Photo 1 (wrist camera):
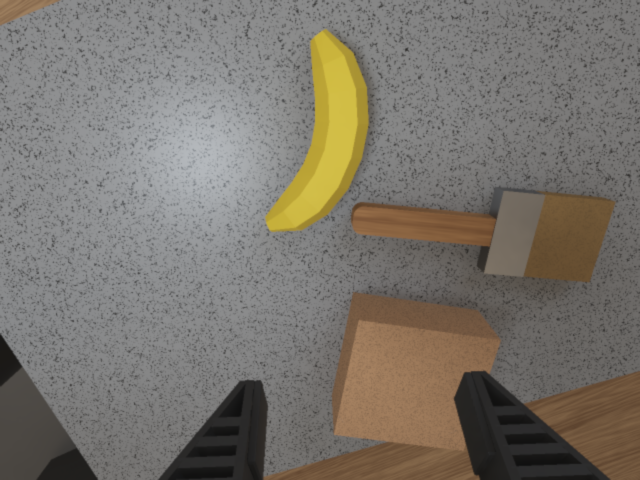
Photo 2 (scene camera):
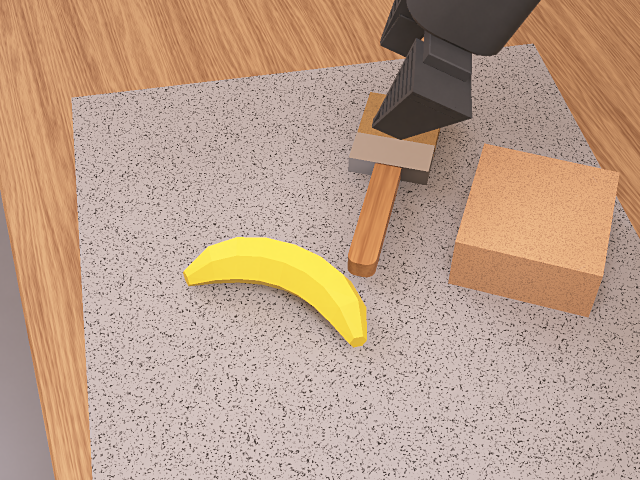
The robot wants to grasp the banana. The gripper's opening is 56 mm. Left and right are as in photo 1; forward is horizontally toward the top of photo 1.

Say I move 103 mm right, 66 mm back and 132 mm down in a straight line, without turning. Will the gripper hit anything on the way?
Yes.
